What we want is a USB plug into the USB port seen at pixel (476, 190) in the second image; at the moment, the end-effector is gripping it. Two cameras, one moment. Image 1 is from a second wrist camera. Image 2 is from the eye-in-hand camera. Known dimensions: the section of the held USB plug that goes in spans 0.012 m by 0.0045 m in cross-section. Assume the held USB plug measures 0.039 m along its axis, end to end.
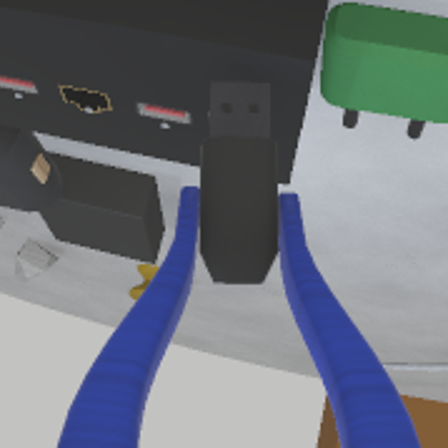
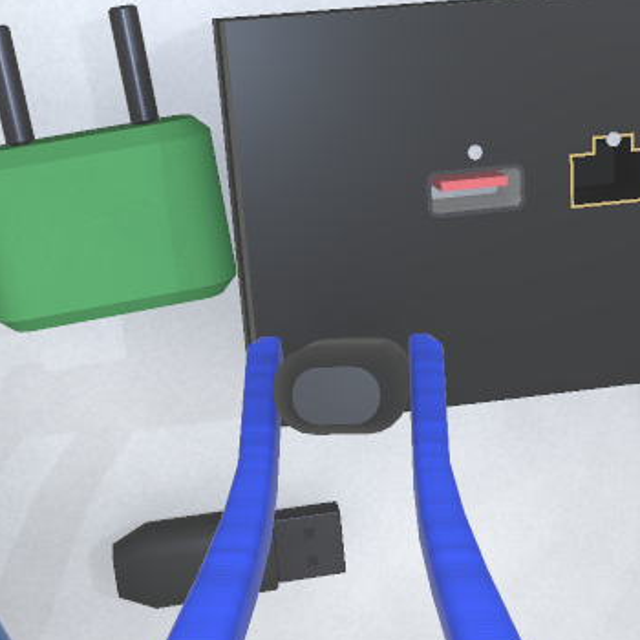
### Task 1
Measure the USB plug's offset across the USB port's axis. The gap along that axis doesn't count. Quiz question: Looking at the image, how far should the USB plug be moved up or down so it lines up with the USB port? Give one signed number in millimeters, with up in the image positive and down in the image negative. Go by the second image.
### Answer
+24 mm
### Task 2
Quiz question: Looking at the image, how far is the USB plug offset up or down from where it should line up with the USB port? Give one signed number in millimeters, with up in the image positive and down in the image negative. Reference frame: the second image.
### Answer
-24 mm
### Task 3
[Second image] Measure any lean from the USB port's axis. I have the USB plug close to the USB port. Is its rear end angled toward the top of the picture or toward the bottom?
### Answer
Top
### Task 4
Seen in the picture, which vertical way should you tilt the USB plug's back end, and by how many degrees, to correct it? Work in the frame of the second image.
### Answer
Down, 13°
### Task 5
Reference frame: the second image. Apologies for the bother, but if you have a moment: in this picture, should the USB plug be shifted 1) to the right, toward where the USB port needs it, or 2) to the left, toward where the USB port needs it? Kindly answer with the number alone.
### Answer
1
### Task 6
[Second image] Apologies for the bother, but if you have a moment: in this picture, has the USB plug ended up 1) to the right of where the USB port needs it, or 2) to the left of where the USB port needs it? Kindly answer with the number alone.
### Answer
2
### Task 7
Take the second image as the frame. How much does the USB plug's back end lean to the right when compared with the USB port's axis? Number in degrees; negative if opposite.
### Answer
-13
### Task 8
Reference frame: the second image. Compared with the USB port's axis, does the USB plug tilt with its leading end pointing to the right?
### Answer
yes
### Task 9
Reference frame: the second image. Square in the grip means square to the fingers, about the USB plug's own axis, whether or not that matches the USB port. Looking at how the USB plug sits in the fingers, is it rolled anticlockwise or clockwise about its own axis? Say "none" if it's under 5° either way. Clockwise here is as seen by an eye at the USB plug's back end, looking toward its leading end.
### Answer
none
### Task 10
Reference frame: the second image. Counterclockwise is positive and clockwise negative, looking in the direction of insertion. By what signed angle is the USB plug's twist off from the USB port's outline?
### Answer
-3°
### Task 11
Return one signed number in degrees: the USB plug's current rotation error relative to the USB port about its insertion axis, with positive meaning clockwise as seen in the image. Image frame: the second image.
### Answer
3
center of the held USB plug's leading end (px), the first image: (240, 84)
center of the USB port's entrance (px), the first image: (163, 113)
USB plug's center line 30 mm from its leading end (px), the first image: (238, 234)
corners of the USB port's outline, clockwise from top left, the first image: (136, 102), (188, 112), (189, 124), (139, 113)
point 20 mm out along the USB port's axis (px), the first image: (140, 188)
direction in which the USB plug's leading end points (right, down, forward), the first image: [0.00, -0.97, 0.25]
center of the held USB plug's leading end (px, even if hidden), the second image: (359, 368)
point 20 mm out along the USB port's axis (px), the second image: (518, 214)
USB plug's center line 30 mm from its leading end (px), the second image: (342, 387)
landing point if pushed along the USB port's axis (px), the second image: (356, 362)
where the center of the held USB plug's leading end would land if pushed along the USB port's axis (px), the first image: (243, 73)
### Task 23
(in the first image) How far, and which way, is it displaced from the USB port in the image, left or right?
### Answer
14 mm right
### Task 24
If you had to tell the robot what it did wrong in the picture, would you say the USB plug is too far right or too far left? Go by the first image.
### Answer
I'd say it's too far right.
